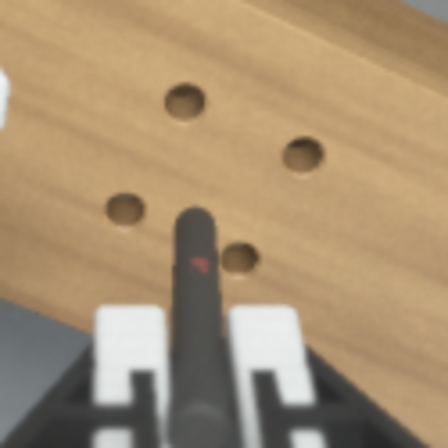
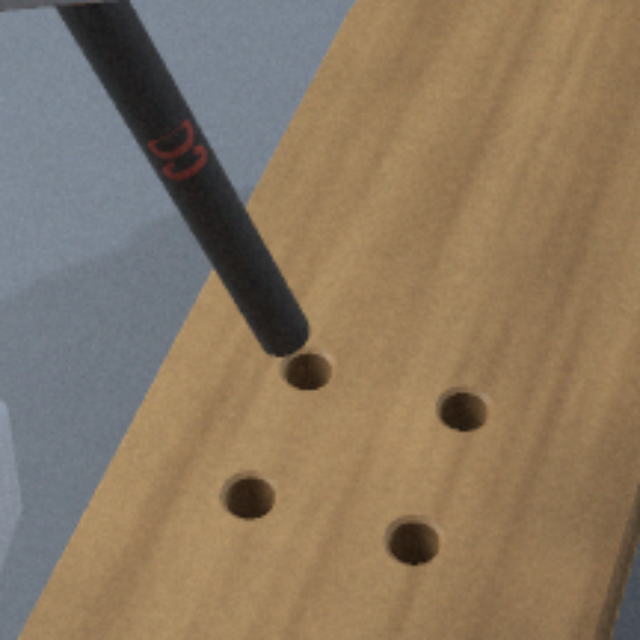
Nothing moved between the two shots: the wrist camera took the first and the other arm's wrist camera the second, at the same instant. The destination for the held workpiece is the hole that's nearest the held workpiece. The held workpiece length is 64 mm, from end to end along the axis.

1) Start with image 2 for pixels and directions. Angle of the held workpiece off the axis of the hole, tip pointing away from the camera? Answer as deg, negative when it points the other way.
3.7
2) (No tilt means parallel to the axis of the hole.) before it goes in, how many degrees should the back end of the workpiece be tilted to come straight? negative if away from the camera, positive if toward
-3.7°
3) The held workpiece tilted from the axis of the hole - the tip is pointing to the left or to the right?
Right
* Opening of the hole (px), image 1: [184, 104]
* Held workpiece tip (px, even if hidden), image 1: [195, 226]
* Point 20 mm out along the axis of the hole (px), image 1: [193, 184]
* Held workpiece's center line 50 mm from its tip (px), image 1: [197, 370]
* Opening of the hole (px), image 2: [250, 495]
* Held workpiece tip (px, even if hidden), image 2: [286, 337]
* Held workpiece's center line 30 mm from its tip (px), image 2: [145, 95]
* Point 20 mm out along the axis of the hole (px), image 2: [236, 355]
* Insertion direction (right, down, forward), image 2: [-0.01, 0.62, 0.79]
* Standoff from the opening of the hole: 21.2 mm
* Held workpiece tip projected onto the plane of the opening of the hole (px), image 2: [296, 487]
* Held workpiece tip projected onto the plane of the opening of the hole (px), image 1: [186, 137]
